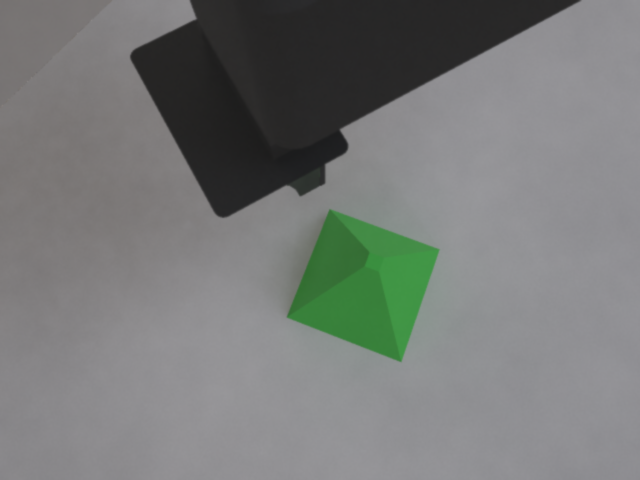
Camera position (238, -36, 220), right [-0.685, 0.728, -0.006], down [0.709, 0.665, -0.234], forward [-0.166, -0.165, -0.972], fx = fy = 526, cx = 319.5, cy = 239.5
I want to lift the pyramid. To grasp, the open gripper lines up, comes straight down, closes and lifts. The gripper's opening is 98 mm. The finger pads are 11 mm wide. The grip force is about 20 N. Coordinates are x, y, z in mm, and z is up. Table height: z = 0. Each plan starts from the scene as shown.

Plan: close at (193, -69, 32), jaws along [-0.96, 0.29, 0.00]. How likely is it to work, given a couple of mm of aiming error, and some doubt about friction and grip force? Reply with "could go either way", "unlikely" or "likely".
unlikely

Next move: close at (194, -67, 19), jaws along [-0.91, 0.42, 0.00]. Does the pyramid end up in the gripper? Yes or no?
No
